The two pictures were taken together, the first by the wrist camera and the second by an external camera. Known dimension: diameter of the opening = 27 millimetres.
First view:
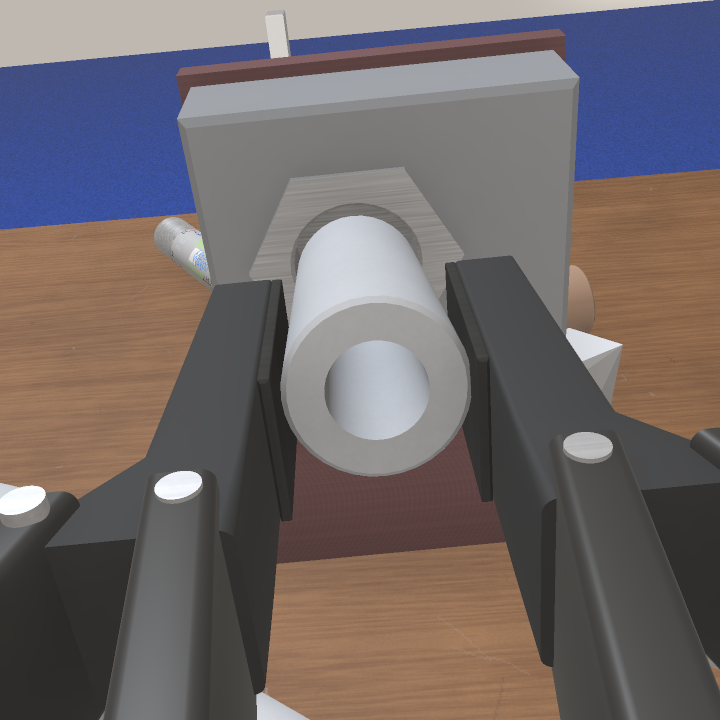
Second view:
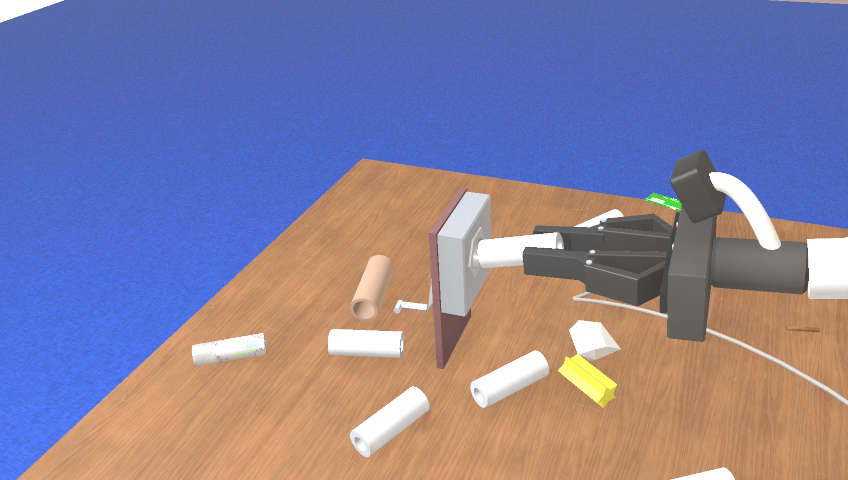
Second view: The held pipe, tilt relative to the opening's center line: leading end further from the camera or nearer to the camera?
Further

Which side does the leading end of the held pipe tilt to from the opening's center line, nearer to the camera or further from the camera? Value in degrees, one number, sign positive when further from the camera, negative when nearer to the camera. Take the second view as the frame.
8

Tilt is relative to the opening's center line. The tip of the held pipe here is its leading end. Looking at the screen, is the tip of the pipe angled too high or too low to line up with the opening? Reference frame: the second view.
Too low

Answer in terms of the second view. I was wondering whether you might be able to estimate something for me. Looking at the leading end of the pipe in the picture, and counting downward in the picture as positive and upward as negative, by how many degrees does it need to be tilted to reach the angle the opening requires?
-13°

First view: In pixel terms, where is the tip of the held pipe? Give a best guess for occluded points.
[357, 276]

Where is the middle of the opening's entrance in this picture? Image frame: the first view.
[356, 264]

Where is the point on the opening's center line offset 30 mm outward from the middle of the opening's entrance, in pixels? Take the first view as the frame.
[362, 337]

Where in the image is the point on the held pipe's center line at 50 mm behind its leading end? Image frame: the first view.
[369, 344]

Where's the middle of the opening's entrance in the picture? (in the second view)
[478, 253]

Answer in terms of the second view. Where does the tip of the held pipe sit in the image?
[483, 254]

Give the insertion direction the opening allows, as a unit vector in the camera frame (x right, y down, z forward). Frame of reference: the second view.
[-0.93, -0.15, 0.33]

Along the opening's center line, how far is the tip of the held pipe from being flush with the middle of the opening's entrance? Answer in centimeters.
0.48 cm

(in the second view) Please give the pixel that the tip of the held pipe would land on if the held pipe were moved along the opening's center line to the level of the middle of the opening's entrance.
[478, 253]

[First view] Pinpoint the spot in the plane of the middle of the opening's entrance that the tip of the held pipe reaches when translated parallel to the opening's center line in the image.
[357, 265]

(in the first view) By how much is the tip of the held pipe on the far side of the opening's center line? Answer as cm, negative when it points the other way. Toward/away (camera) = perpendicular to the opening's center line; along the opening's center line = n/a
0.02
